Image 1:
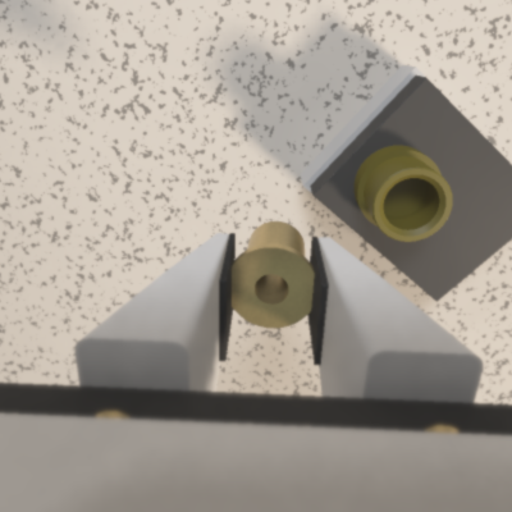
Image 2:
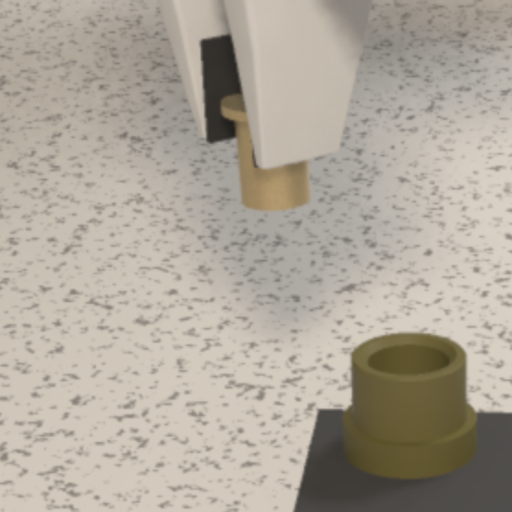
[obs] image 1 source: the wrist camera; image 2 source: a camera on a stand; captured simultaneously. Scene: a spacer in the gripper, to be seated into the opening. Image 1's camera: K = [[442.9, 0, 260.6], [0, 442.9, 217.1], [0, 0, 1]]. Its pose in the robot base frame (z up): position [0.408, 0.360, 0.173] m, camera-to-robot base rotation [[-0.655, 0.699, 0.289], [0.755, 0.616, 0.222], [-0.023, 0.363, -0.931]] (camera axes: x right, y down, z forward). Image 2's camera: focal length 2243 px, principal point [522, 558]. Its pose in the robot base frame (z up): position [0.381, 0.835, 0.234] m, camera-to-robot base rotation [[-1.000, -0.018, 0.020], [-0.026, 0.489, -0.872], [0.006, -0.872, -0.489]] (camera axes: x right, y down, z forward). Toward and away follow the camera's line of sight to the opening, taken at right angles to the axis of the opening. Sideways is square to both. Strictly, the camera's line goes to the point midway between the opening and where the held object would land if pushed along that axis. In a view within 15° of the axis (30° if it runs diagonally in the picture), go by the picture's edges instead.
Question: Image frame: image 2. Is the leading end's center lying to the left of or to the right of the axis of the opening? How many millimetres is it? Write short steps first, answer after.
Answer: Leading end at [276, 200], opening at [408, 354]
Gap along the axis ≈ 21.9 mm
Pushed straight in, it lands at [281, 298]
Its miss has a component of 125.4 px to the left
Scale that way ≈ 4.84 px/mm
Offset = 125.4 / 4.84 = 25.9 mm
So: Left, 25.9 mm
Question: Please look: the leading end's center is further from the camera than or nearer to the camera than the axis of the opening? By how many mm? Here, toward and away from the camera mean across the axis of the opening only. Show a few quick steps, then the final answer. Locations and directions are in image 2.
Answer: Image 2: leading end at [276, 200], opening at [408, 354]
Image 1: leading end at [276, 247], opening at [412, 206]
Let g be the gap along the axis, d the offset away from image 2's camera, and s the offset to the right in image 2
s ≈ -25.9 mm
In image 2 it looks 32.4 mm out along the axis: 0.91 g + 0.41 d + 0.01 s = 32.4
In image 1 it looks -12.9 mm out along the axis: 0.44 g - 0.88 d - 0.19 s = -12.9
Solving: g = 21.8 mm, d = 31.2 mm
So: Further, 31.2 mm
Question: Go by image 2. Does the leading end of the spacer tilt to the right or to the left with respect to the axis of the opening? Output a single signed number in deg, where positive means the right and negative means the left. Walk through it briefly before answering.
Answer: Leading end at [276, 200]
10 mm back along its center line: [272, 153]
If it were straight, that would be at [273, 154]
The difference has a component of 1.3 px to the left
At about 4.88 px/mm, that's 1.3 / 4.88 = 0.3 mm
Its tail end leans asin(0.3 / 10) = 2° that way, so its leading end points to the right
So: 2
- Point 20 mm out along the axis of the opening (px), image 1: [436, 232]
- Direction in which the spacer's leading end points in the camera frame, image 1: [0.08, -0.36, 0.93]
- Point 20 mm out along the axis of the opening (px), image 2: [406, 261]
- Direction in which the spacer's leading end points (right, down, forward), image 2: [0.02, 0.90, 0.45]
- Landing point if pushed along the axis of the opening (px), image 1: [275, 216]
